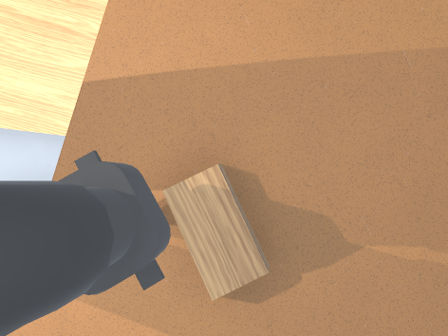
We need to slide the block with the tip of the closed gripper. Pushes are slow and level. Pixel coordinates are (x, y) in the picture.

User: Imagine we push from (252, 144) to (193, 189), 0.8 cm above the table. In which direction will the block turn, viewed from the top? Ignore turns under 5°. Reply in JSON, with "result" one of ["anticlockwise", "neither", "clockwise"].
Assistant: {"result": "anticlockwise"}
